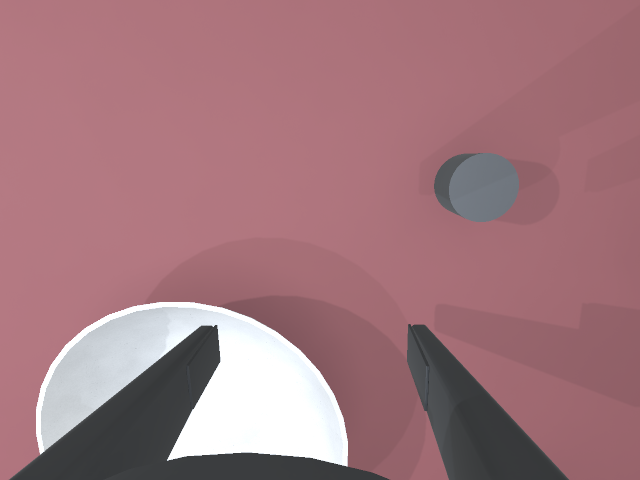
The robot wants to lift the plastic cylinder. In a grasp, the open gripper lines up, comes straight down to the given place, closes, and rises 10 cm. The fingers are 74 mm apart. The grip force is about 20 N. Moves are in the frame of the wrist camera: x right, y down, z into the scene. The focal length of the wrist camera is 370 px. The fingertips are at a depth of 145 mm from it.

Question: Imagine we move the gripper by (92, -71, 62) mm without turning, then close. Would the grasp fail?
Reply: No

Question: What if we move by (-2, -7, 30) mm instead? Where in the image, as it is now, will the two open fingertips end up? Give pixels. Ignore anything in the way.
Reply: (231, 310) and (387, 310)

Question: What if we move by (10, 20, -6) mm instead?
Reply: (240, 400) and (437, 401)

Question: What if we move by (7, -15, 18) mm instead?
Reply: (245, 298) and (412, 297)

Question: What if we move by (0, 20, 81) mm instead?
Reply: (255, 339) and (375, 339)

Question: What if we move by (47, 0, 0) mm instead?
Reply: (336, 343) and (527, 342)

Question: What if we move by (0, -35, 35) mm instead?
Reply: (238, 253) and (390, 251)

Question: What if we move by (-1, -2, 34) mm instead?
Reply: (236, 319) and (389, 319)

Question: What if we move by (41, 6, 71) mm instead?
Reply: (321, 320) and (448, 319)
